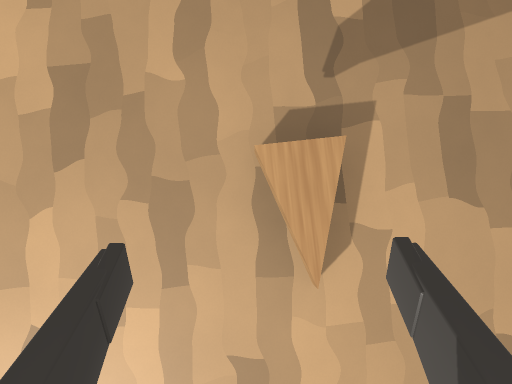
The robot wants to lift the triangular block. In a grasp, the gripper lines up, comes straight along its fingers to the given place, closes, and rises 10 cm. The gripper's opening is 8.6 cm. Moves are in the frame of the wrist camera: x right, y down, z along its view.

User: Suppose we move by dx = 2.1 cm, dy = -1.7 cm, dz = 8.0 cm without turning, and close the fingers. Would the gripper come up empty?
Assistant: No.

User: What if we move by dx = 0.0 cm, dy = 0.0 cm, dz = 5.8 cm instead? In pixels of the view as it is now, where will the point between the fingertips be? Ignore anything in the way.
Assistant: (258, 240)

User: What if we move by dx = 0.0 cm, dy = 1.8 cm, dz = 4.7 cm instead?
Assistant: (259, 283)

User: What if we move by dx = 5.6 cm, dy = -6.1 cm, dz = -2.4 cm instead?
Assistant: (465, 52)

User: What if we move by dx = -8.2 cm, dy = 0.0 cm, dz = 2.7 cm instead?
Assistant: (53, 249)

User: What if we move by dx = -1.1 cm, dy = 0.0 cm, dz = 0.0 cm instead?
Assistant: (225, 260)

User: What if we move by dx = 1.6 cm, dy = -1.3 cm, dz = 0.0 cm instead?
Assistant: (308, 220)

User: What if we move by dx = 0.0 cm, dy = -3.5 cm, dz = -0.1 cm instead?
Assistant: (259, 156)
